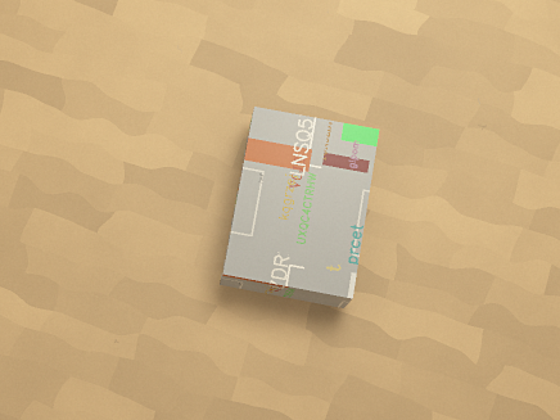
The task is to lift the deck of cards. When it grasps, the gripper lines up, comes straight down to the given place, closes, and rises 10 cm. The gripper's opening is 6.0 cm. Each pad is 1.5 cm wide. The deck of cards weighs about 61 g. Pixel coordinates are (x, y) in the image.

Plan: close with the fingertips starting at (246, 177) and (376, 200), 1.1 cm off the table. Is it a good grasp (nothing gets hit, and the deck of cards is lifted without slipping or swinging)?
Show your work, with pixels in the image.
Way in: a finger hits the deck of cards at (244, 188).
Answer: No.
